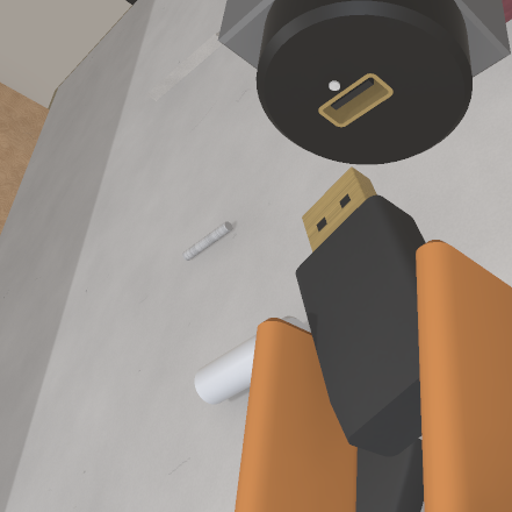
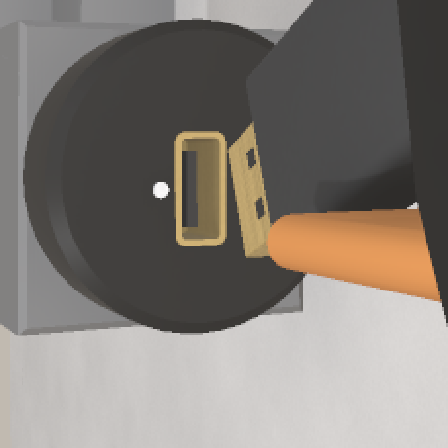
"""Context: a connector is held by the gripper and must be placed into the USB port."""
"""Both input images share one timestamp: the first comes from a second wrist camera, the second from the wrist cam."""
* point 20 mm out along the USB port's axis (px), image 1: (352, 185)
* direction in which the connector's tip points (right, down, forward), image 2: [-0.41, 0.42, 0.81]
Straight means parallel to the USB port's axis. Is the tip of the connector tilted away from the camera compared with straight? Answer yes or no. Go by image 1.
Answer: yes
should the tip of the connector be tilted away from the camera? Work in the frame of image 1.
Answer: no
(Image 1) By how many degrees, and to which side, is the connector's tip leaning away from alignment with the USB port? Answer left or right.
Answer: 15 degrees, left
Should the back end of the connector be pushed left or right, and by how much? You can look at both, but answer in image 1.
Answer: Left, 15°
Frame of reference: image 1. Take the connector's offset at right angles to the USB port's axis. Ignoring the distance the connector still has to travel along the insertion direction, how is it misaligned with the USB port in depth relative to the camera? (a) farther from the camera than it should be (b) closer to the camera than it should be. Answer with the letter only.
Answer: b
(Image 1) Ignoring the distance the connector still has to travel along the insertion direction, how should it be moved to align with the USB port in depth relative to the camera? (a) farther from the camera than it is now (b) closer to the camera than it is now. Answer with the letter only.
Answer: a
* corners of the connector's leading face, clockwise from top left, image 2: (226, 148), (265, 148), (284, 256), (244, 258)
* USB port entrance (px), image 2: (200, 188)
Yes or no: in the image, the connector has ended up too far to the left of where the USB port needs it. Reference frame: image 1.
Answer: Yes
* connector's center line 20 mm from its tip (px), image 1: (368, 281)
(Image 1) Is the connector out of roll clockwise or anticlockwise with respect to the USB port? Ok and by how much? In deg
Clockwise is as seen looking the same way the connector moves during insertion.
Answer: 0 deg
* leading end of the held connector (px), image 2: (255, 201)
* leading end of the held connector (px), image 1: (335, 198)
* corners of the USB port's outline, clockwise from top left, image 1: (321, 110), (371, 75), (390, 92), (340, 124)
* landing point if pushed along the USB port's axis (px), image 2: (177, 194)
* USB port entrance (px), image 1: (355, 101)
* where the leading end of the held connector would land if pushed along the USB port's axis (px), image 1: (341, 93)
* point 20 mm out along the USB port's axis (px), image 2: (266, 193)
